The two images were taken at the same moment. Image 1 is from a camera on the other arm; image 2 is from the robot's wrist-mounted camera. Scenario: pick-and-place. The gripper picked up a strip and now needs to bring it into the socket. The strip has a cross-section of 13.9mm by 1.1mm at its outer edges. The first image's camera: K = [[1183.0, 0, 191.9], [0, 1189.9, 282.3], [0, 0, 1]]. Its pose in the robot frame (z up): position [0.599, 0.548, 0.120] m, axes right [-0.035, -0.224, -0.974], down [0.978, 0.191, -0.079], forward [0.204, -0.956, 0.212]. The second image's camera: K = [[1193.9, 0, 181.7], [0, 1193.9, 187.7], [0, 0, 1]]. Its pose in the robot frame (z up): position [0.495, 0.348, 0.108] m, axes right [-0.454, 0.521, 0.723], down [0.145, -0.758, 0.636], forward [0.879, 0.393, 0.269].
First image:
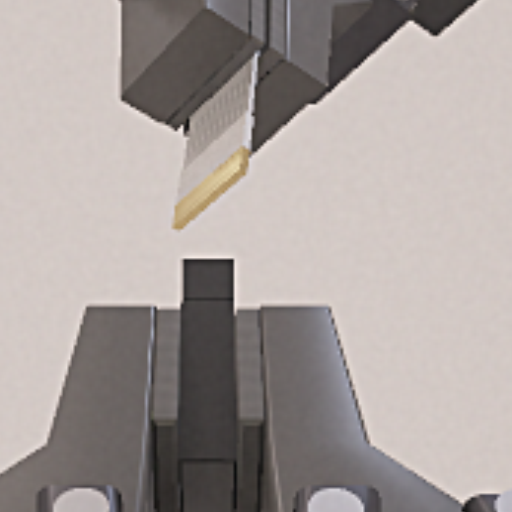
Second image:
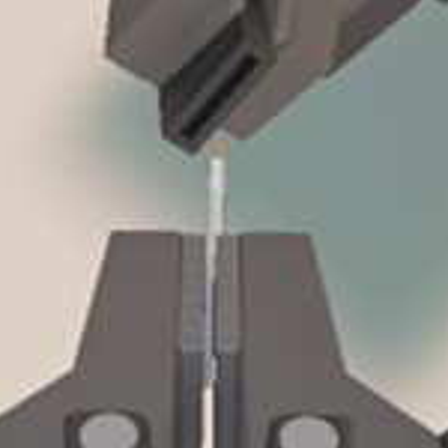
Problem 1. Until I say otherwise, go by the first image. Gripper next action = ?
Swing the strip's tail end 6° left and 4° towards the camera, pivoting on its tip. Roll it 37° clockwise, as seen from its tail end. Shift the strip 2.4 mm towards the camera. Then guide it straight in.

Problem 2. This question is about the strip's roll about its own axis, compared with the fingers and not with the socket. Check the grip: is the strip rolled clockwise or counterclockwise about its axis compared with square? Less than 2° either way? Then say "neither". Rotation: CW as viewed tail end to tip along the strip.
neither
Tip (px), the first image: (208, 201)
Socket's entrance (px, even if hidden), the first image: (207, 309)
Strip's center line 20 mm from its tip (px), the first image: (222, 94)
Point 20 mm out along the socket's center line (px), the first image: (207, 175)
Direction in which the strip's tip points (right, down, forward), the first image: [-0.10, 0.76, -0.65]
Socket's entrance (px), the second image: (218, 99)
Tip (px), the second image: (217, 189)
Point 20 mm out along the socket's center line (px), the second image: (232, 186)
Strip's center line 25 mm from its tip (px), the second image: (209, 326)
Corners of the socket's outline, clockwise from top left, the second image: (247, 54), (260, 62), (191, 142), (178, 134)
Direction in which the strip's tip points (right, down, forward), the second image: [0.06, -0.57, 0.82]
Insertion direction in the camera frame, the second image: [-0.06, -0.57, 0.82]
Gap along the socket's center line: 17.9 mm
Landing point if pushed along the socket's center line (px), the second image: (207, 111)
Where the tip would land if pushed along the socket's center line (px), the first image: (208, 321)

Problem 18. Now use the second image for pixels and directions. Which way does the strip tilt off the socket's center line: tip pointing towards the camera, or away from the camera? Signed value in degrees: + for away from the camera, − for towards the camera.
+1
